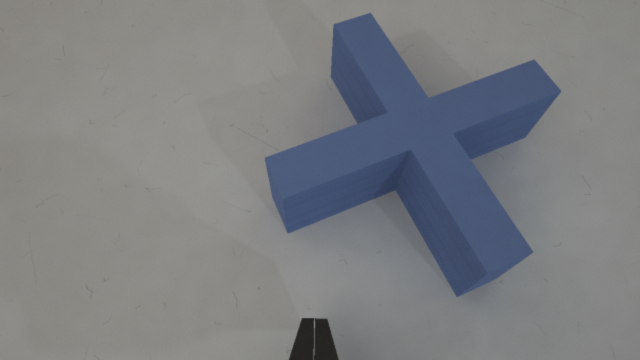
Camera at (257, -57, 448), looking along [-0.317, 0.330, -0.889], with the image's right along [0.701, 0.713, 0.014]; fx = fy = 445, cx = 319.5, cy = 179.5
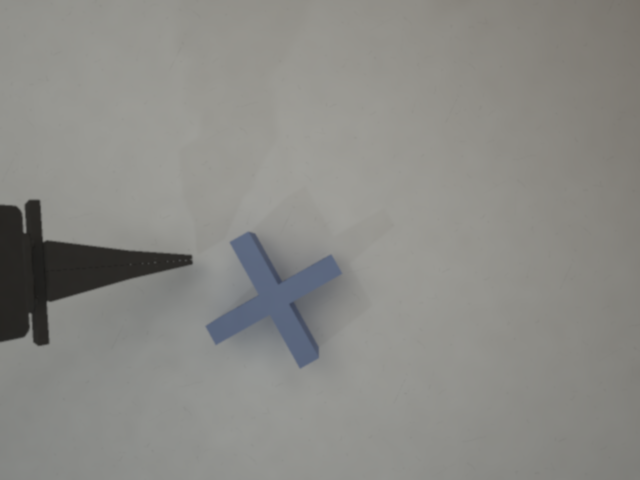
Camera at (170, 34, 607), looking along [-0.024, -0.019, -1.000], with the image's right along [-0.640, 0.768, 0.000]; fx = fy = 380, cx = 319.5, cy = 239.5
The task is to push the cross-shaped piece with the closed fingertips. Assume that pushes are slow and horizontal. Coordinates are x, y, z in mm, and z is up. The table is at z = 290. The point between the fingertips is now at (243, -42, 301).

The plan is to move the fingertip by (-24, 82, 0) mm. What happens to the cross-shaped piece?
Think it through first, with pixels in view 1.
The push goes from (314, 334) to (420, 135).
In view 1, it goes mostly up.
The center of mass is at (411, 146). Projected to the push's height, it's at (408, 152).
The push's line passes through the center of mass.
Pushing up, through the center of mass, slides it with almost no turn.
Answer: It slides along with almost no turn.
